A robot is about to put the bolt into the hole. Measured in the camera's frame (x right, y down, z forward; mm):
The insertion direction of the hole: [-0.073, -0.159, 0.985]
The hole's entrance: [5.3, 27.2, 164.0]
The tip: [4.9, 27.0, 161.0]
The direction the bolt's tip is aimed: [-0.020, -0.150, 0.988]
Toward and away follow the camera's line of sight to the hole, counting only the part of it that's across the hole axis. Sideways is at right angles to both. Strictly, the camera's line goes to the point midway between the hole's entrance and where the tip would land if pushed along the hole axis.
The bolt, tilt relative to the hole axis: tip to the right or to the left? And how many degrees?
Right, 3°
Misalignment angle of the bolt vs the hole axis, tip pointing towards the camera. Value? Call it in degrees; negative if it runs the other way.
-1
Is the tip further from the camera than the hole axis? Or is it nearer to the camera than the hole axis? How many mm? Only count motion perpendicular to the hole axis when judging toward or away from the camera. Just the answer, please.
Nearer, 1 mm
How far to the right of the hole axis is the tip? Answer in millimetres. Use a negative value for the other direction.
0
